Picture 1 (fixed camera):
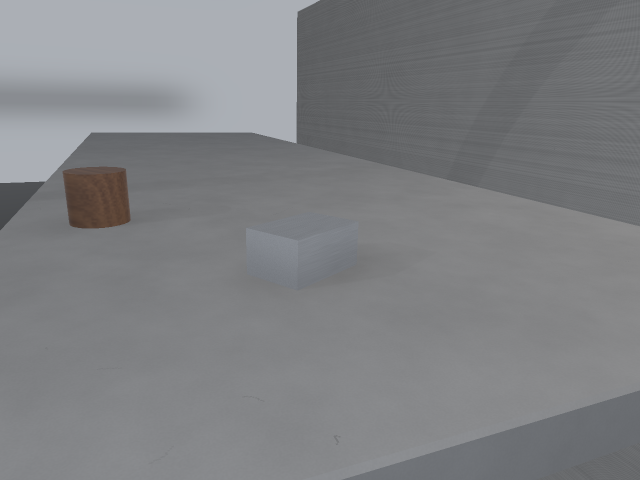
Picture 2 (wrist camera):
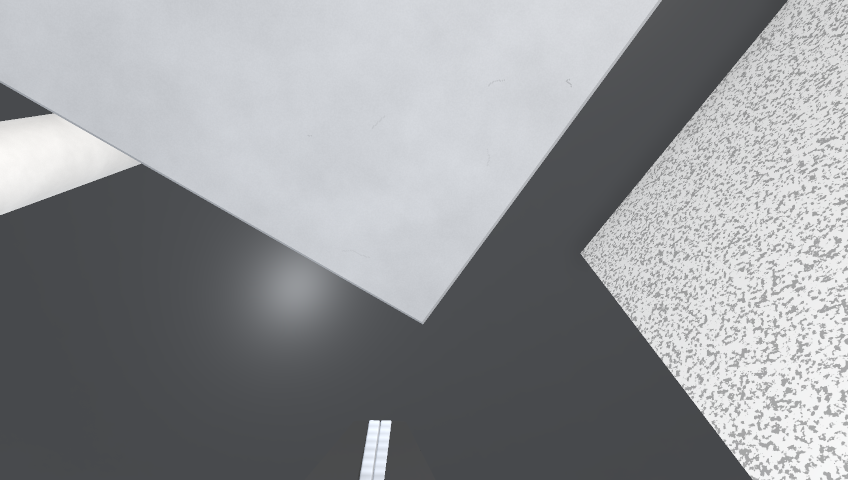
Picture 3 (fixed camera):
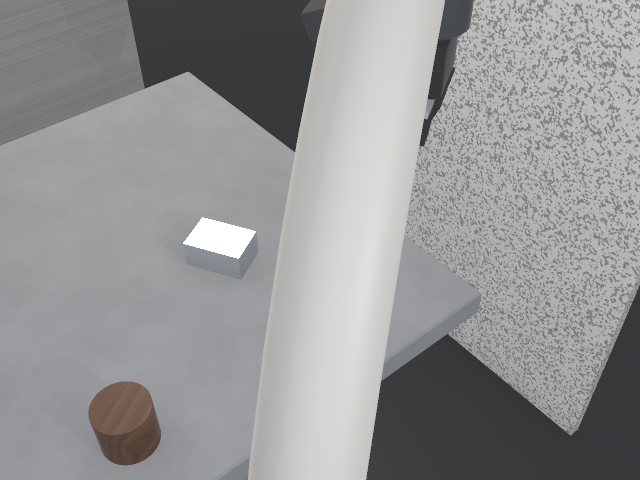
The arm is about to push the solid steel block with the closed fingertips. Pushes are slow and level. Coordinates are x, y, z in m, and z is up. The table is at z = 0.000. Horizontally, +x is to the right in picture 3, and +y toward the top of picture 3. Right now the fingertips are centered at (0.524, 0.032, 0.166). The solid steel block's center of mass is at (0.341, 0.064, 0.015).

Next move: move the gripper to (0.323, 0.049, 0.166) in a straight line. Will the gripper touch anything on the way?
No.
